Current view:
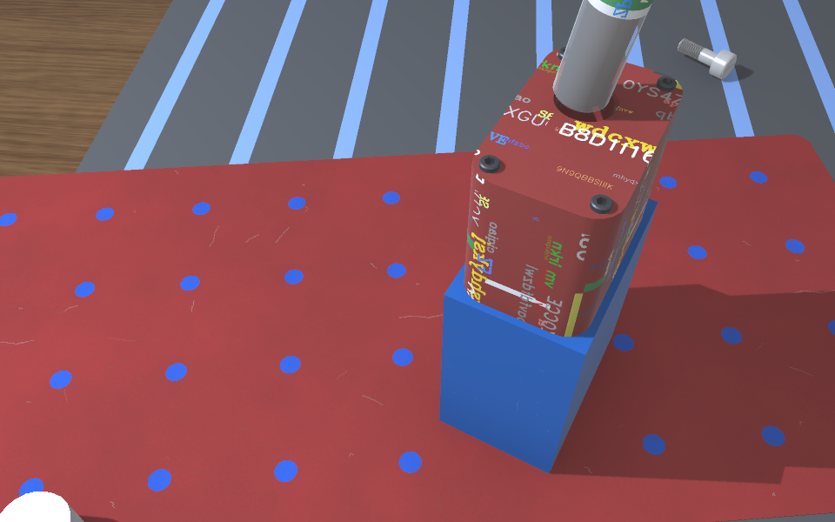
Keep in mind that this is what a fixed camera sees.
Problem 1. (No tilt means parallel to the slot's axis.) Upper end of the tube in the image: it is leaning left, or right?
right

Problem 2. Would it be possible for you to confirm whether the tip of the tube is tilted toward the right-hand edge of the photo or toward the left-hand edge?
It is tilted toward the left-hand edge.

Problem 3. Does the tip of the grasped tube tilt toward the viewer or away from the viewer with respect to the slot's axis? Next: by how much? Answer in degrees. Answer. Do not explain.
0 degrees

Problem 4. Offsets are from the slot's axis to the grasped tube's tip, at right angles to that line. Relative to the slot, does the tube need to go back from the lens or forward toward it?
Back from the lens, 1.0 mm.

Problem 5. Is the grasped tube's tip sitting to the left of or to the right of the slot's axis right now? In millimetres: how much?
Left, 2.0 mm

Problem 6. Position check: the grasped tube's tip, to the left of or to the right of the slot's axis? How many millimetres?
Left, 2.0 mm

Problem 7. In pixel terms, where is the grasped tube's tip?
(579, 95)

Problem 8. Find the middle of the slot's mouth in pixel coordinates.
(586, 100)

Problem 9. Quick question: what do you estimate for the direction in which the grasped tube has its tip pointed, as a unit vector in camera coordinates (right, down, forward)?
[-0.14, 0.60, 0.79]

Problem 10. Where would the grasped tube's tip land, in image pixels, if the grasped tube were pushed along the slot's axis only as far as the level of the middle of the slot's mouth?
(578, 101)

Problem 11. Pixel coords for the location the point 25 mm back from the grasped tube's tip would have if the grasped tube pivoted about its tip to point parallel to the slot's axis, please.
(595, 14)

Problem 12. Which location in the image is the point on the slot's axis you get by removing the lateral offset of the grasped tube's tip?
(587, 94)

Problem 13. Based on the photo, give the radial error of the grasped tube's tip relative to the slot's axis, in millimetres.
2.3 mm
